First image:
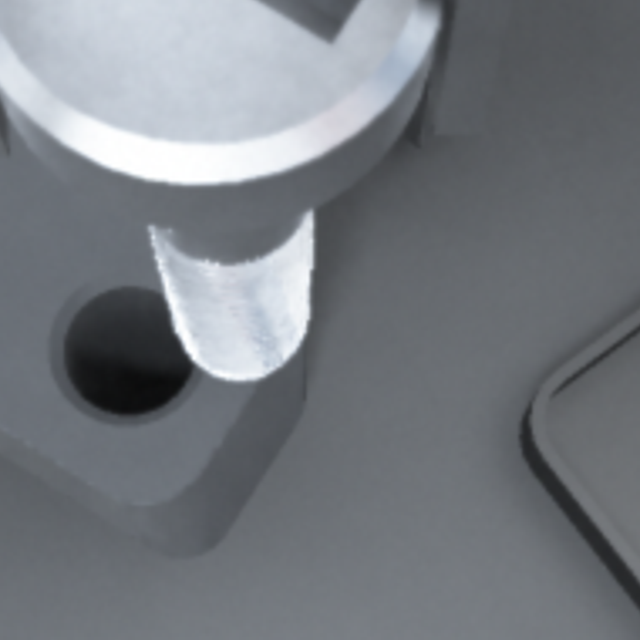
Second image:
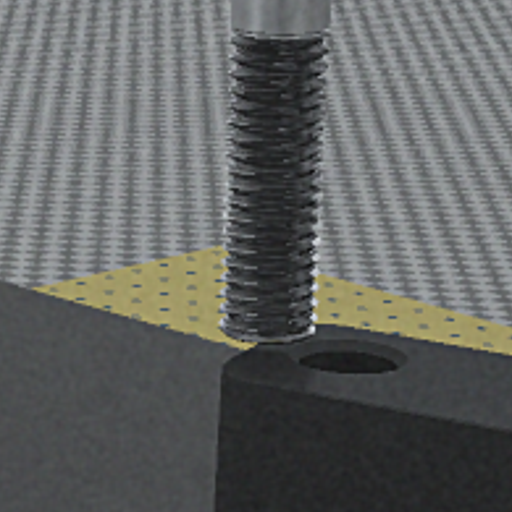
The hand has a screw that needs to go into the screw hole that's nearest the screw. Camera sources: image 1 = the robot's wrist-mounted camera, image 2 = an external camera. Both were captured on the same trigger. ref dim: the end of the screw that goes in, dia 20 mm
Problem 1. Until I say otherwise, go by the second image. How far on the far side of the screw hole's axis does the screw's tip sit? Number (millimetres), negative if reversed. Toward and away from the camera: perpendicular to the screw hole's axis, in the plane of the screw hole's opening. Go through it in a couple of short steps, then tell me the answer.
The second image: bottom at [267, 332], screw hole at [348, 356]
The first image: bottom at [241, 316], screw hole at [128, 347]
Let g be the gap along the axis, d the offset away from the second image's camera, and s the offset to the right in the second image
s ≈ -16.8 mm
In the second image it looks 3.9 mm out along the axis: 0.96 g + 0.29 d = 3.9
In the first image it looks -2.9 mm out along the axis: 0.26 g - 0.8 d + 0.54 s = -2.9
Solving: g = 5.8 mm, d = -5.8 mm
Answer: -5.8
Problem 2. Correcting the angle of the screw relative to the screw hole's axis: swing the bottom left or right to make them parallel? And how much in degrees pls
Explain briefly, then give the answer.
Bottom at [267, 332]
50 mm back along its center line: [277, 88]
If it were straight, that would be at [282, 89]
The difference has a component of 5.1 px left
At about 5.1 px/mm, that's 5.1 / 5.1 = 1.0 mm
Its top leans asin(1.0 / 50) = 1° that way, so its bottom points right
Answer: 1° left
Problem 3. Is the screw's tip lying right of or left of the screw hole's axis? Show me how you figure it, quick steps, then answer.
Bottom at [267, 332], screw hole at [348, 356]
Gap along the axis ≈ 5.9 mm
Pushed straight in, it lands at [266, 359]
Its miss has a component of 82.4 px left
Scale that way ≈ 4.91 px/mm
Offset = 82.4 / 4.91 = 16.8 mm
Answer: Left
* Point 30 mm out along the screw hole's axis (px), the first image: [103, 294]
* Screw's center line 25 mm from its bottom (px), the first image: [236, 271]
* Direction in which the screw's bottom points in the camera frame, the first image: [-0.01, 0.16, 0.99]
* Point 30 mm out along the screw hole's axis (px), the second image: [359, 214]
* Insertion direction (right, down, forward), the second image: [-0.02, 0.93, 0.38]
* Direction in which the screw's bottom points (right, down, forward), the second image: [0.00, 0.93, 0.36]
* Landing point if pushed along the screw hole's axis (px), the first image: [242, 326]
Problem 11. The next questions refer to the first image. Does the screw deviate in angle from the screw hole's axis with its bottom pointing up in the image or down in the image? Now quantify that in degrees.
1° up
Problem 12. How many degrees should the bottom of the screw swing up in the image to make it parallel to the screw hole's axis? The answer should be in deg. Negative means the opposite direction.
-1
